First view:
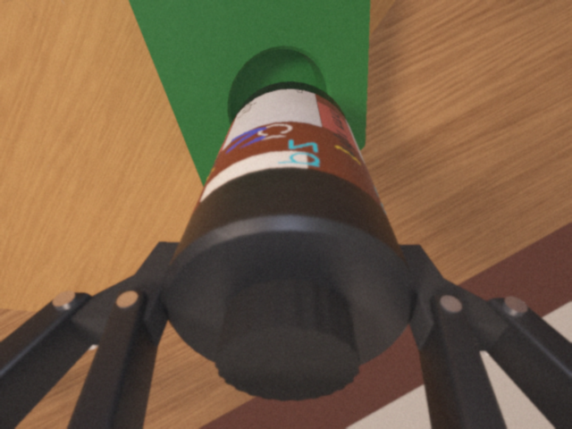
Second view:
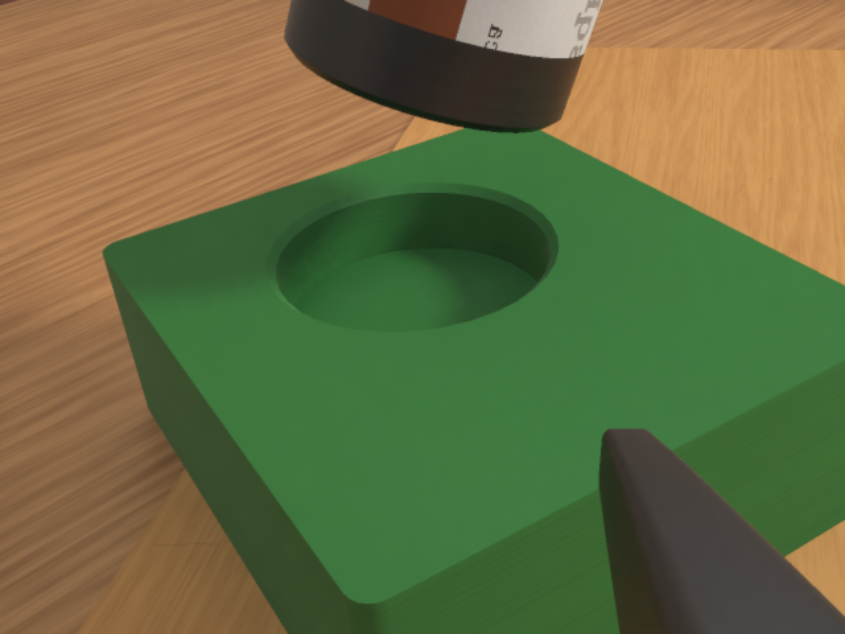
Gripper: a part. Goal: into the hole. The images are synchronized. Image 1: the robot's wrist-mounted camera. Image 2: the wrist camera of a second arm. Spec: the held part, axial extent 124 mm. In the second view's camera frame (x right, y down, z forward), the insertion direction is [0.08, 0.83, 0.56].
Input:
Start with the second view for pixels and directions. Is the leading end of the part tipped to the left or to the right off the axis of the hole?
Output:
left
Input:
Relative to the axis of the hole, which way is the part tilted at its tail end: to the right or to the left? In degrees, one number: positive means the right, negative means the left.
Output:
20
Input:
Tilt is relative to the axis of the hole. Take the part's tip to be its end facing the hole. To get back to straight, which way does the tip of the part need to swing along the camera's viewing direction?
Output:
Away from the camera
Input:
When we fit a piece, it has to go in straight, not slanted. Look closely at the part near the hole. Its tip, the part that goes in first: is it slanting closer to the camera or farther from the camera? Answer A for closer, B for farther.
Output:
A
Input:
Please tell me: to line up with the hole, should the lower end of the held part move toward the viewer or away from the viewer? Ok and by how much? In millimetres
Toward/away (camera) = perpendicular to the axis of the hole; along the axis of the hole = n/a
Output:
8 mm toward
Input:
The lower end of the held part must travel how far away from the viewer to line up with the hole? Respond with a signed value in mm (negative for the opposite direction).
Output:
-8
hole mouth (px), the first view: [281, 107]
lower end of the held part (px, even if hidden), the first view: [289, 142]
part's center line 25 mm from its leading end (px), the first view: [289, 163]
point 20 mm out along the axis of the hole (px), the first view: [293, 118]
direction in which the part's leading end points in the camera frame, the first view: [0.01, -0.59, 0.80]
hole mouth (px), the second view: [411, 248]
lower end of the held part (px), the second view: [423, 79]
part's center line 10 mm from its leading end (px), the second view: [435, 35]
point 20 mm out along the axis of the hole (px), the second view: [403, 171]
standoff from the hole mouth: 38 mm
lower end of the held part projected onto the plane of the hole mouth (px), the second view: [435, 229]
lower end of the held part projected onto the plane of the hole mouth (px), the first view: [268, 117]
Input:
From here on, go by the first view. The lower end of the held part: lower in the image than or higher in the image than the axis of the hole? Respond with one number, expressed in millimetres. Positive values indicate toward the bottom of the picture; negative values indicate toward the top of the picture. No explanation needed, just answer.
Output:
6
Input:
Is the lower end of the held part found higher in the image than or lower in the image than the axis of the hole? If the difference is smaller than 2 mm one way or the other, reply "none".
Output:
lower
